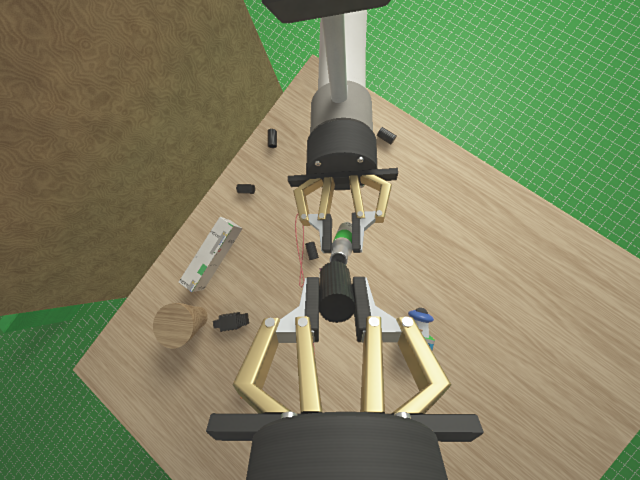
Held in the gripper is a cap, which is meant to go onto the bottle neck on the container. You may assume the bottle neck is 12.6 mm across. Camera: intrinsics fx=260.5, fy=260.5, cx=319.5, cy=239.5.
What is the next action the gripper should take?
Swing the cap's back end 10 deg left and 8 deg closer to the camera, pivoting on its leading end. Then slide it straight on.
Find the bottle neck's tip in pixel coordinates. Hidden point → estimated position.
[338, 260]
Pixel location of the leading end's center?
[334, 274]
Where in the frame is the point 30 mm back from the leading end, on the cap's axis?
[336, 306]
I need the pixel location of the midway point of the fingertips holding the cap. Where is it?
[335, 283]
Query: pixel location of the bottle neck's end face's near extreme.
[340, 252]
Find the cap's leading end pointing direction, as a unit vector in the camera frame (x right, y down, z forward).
[0.01, -0.42, 0.91]
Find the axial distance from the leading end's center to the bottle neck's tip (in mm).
25.2 mm
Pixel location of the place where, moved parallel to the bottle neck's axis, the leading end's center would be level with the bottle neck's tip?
[338, 260]
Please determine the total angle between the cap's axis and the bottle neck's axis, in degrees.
13 deg
